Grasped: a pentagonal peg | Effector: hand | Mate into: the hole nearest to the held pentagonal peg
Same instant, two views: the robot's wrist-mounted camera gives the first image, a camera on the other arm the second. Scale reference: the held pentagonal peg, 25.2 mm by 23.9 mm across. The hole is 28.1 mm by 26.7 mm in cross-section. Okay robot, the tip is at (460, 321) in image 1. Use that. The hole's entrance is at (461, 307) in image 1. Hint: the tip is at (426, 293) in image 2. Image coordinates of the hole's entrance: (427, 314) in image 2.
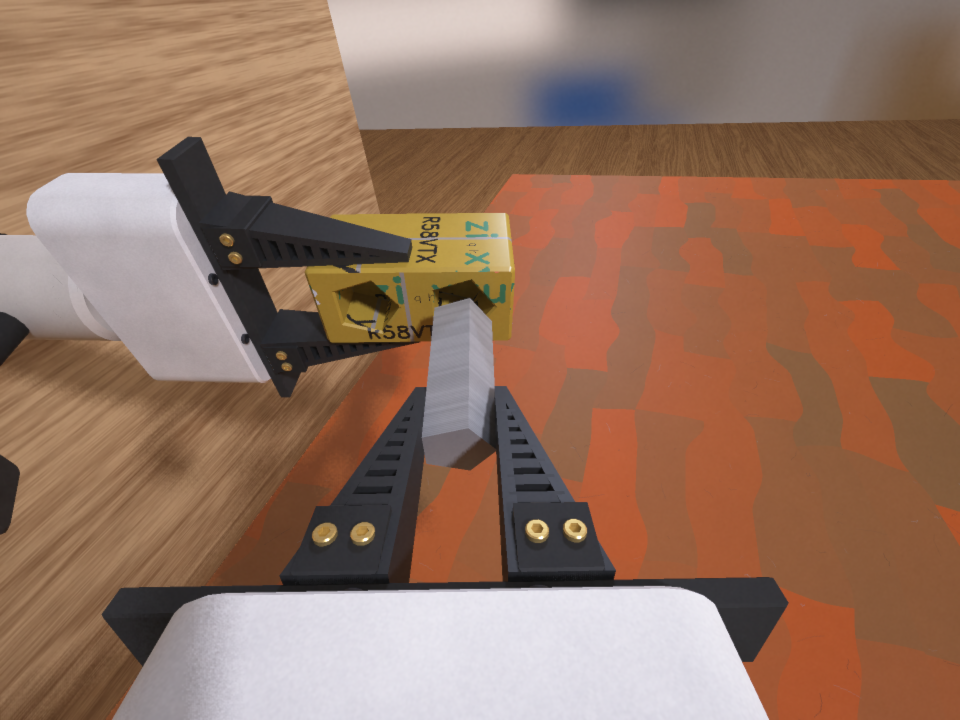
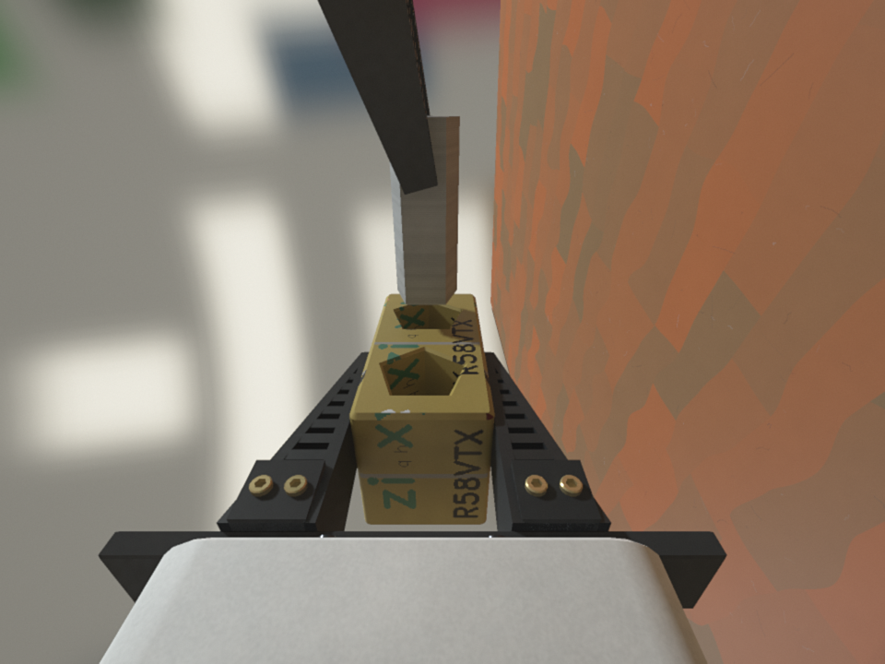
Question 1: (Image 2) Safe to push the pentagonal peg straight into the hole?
Yes. It's lined up and straight, so guide it straight in.
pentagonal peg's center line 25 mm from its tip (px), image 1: (459, 363)
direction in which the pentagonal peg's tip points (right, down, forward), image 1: [-0.01, -0.72, 0.70]
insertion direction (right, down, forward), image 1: [-0.01, -0.72, 0.70]
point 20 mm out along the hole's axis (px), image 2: (426, 269)
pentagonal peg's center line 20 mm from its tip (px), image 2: (425, 246)
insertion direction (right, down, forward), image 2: [0.00, 0.88, 0.48]
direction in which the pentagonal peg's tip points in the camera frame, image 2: [0.00, 0.88, 0.48]
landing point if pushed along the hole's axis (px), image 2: (427, 314)
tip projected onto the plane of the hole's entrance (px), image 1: (461, 307)
